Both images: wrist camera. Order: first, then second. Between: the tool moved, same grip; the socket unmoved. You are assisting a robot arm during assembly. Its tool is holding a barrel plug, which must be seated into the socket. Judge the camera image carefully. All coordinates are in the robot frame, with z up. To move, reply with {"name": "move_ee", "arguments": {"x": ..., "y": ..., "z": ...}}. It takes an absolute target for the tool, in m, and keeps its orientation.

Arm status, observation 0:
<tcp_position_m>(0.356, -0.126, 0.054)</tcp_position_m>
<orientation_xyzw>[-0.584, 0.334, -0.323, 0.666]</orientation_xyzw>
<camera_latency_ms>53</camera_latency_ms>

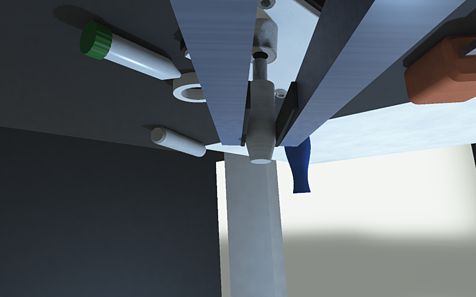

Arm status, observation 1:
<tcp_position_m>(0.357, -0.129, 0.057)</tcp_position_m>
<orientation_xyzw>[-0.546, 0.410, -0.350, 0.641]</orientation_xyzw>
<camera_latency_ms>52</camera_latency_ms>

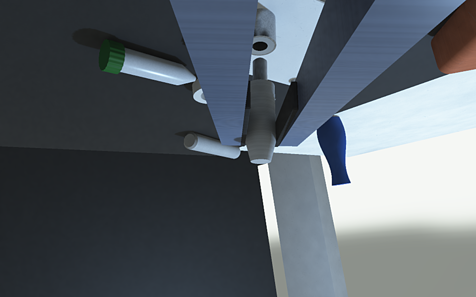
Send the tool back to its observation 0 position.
{"name": "move_ee", "arguments": {"x": 0.356, "y": -0.126, "z": 0.054}}

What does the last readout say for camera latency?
52 ms
